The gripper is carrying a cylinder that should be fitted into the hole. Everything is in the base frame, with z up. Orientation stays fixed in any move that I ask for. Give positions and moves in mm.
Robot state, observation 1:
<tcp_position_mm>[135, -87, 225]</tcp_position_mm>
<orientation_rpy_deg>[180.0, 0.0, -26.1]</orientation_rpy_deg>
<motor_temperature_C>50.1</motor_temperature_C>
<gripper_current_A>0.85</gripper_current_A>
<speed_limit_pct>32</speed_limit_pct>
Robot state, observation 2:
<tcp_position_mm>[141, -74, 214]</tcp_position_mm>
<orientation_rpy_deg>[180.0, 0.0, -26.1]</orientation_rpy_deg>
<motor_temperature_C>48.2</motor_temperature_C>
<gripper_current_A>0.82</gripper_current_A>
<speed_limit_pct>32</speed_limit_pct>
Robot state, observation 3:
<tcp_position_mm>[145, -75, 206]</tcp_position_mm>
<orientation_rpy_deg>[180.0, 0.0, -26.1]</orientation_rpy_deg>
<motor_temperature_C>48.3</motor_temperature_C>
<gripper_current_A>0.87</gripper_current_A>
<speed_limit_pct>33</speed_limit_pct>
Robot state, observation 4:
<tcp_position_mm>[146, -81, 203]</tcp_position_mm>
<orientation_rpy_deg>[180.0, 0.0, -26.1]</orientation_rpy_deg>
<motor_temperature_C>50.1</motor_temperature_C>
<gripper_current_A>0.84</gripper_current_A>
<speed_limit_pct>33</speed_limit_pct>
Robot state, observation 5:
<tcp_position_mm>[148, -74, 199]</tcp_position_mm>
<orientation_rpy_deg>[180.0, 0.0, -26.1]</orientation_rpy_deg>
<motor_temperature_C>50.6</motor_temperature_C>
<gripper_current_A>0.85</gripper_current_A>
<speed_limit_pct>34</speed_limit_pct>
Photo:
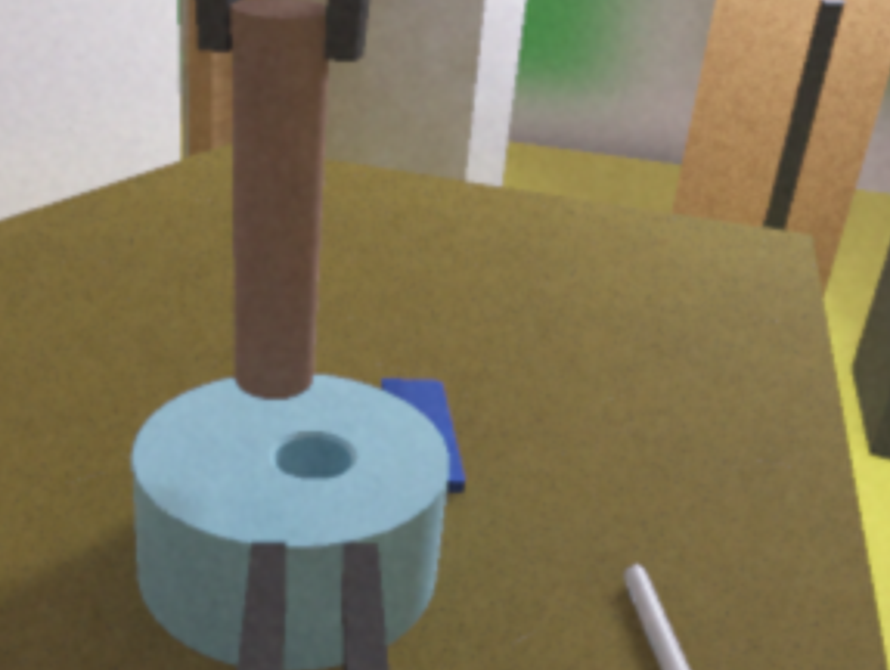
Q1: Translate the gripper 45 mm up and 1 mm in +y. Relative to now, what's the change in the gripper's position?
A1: [0, 1, 45]
